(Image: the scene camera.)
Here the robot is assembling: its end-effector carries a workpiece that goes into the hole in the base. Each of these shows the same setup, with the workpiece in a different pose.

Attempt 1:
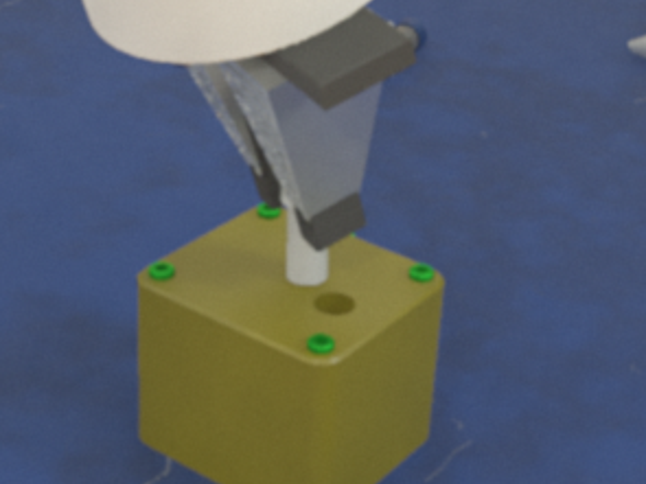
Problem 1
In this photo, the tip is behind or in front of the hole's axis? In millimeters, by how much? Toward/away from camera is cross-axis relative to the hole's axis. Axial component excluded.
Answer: behind, 11 mm
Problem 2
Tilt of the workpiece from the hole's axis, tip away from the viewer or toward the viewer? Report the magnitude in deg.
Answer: toward, 2°
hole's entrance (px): (334, 303)
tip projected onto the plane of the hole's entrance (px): (306, 276)

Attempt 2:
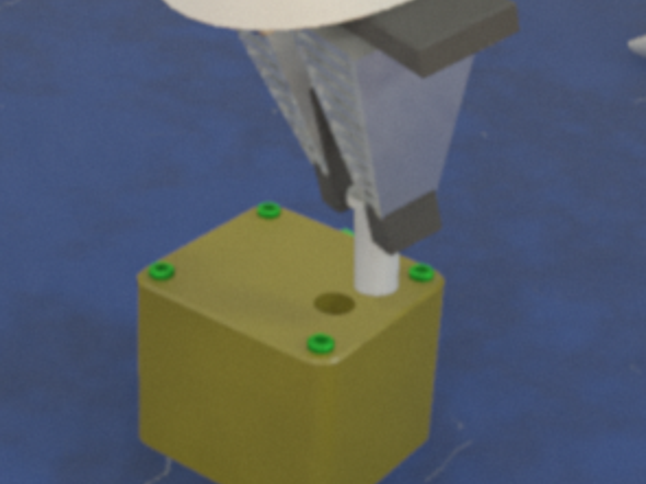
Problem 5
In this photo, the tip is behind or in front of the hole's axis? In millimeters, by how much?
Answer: in front, 11 mm
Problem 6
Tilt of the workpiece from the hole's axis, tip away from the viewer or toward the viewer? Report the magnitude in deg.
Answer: toward, 5°
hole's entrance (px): (334, 303)
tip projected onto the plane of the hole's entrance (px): (372, 333)

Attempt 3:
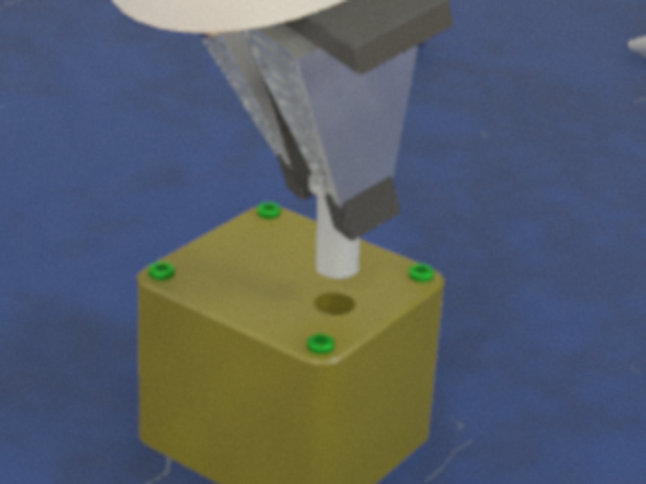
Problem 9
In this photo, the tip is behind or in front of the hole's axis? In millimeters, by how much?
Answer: 0 mm
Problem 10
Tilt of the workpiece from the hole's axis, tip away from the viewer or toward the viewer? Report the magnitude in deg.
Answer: toward, 4°
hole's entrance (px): (334, 303)
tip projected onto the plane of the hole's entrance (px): (335, 303)

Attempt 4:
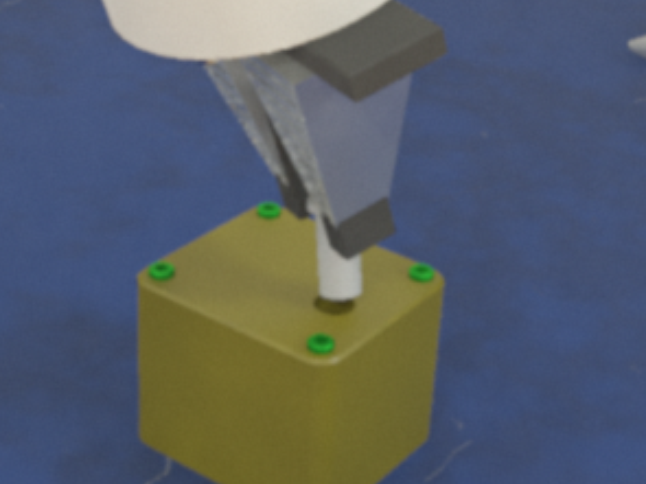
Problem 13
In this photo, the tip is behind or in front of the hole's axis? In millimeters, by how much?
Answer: in front, 1 mm
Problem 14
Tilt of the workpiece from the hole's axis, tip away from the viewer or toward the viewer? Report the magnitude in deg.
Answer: toward, 12°
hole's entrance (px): (334, 303)
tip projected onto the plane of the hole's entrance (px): (340, 305)

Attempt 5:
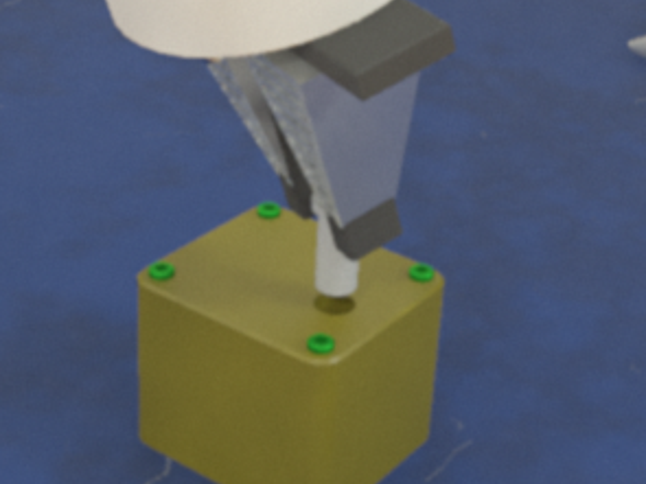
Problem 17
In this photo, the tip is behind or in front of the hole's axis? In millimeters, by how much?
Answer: 0 mm
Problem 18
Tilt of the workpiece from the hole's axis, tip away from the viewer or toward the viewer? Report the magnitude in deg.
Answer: 0°
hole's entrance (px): (334, 303)
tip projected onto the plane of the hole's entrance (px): (334, 303)

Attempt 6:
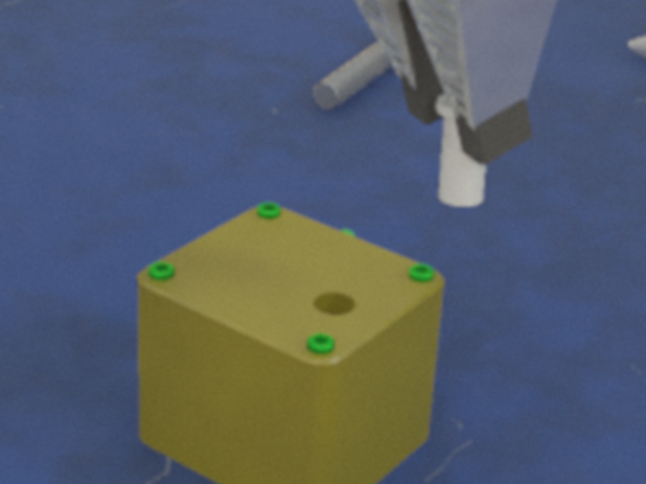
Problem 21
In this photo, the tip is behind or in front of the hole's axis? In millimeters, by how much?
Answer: in front, 2 mm
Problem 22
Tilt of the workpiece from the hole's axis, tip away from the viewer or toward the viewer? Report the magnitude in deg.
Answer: toward, 5°
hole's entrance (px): (334, 303)
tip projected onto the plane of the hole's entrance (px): (448, 317)

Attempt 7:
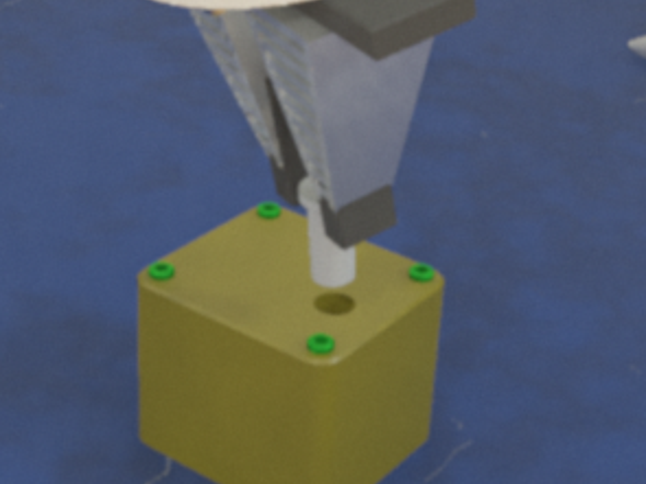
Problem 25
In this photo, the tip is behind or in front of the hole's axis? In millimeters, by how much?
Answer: in front, 11 mm
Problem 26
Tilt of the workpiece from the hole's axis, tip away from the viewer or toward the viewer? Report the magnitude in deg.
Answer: away, 5°
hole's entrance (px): (334, 303)
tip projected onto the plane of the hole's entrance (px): (329, 332)

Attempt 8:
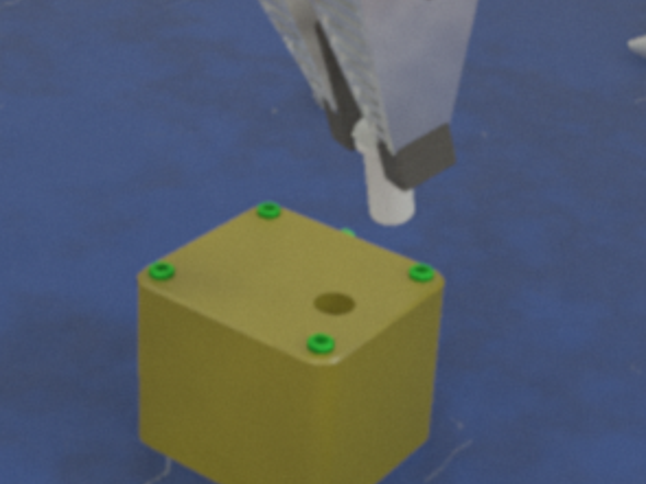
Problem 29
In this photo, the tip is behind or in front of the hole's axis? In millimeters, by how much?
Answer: in front, 6 mm
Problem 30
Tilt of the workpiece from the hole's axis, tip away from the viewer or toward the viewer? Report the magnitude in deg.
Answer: away, 14°
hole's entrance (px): (334, 303)
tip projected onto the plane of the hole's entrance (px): (383, 320)
